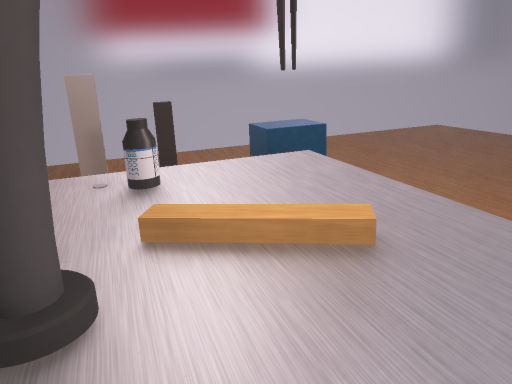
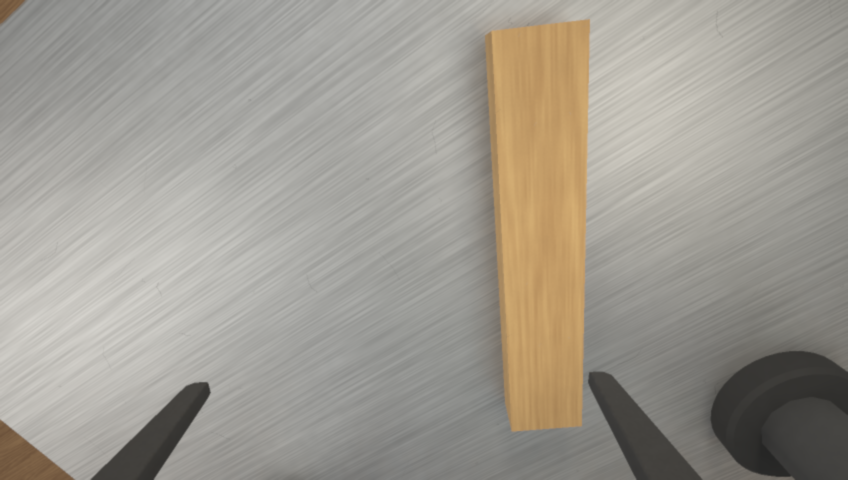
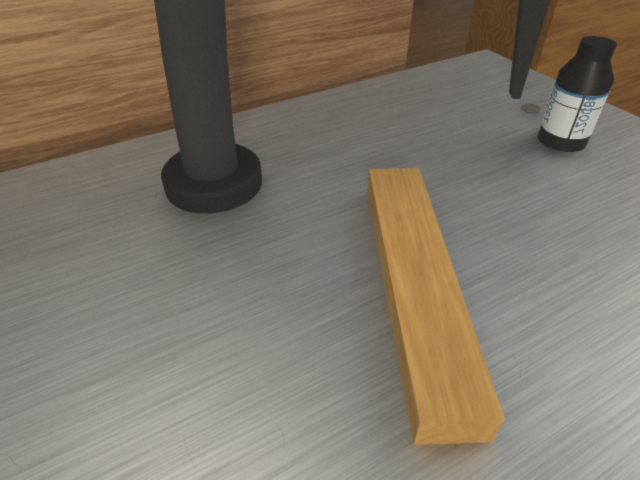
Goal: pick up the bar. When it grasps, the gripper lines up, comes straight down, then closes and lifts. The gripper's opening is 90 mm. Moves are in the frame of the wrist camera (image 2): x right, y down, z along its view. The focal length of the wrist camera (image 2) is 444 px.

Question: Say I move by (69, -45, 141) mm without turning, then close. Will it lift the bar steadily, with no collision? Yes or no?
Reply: Yes

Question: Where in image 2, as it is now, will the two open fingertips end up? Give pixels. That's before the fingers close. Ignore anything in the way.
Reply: (455, 223) and (618, 217)
